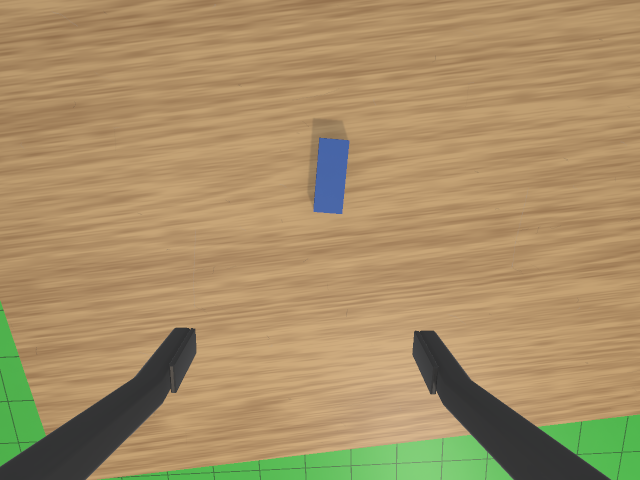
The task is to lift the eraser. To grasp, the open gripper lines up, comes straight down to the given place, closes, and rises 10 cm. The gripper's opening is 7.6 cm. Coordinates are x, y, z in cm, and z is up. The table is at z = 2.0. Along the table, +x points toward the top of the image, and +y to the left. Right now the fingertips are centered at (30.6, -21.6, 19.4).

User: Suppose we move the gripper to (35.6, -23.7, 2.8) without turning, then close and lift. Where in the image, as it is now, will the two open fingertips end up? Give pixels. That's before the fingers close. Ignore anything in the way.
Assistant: (283, 161) and (390, 164)

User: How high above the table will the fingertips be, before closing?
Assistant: 0.8 cm

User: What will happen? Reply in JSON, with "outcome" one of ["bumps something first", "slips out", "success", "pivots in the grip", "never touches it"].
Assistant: {"outcome": "success"}

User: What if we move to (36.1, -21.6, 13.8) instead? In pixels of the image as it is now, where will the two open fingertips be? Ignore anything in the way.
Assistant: (220, 168) and (390, 172)

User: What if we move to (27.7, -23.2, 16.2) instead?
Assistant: (256, 365) and (427, 366)

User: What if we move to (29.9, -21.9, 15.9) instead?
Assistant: (224, 316) and (399, 318)

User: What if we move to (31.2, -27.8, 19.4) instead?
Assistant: (374, 323) and (588, 325)
